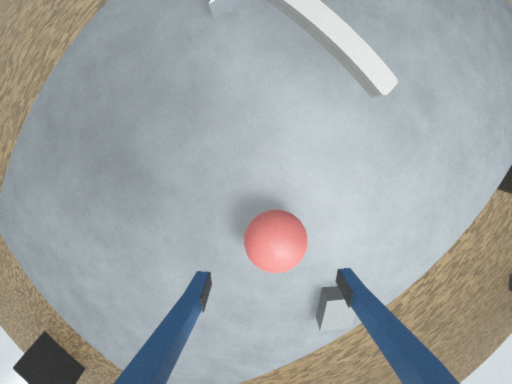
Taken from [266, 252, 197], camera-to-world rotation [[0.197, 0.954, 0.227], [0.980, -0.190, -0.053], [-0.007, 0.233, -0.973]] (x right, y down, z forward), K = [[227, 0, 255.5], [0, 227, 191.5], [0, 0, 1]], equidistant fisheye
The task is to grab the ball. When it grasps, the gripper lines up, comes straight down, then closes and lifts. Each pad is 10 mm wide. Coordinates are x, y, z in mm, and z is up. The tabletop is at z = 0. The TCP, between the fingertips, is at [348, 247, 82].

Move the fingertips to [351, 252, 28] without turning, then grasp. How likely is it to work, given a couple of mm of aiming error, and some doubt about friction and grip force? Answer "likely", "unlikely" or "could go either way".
likely

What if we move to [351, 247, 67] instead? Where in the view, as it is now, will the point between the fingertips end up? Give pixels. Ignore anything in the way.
[274, 269]

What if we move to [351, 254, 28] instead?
[279, 242]

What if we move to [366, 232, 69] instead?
[256, 292]

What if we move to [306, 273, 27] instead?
[294, 185]

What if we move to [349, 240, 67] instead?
[263, 269]

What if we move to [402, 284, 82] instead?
[335, 323]

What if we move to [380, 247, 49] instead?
[278, 286]

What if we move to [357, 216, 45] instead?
[235, 267]
